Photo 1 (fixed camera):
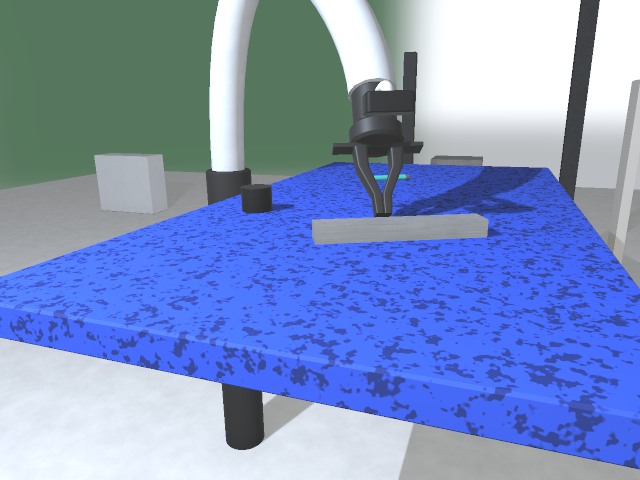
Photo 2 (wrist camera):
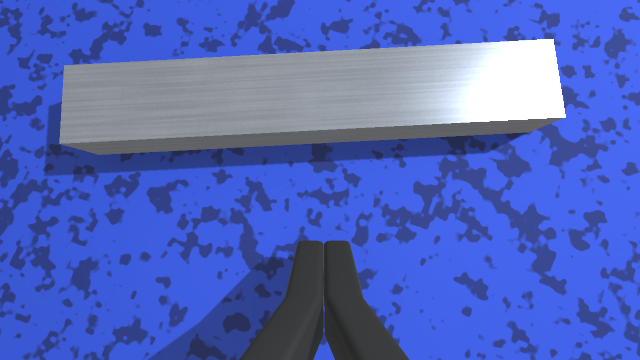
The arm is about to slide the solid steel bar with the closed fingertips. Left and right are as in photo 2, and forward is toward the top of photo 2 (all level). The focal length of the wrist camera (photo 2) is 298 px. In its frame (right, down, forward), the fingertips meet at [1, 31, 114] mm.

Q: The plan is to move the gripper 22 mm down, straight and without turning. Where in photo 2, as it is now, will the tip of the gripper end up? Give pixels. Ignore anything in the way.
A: [323, 254]

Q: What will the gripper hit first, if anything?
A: The table

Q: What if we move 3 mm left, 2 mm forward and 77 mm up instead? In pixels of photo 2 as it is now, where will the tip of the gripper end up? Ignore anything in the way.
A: [299, 333]

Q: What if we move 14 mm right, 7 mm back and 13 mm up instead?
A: [366, 286]

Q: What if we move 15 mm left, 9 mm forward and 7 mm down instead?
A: [288, 237]

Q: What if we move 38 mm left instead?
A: [223, 260]
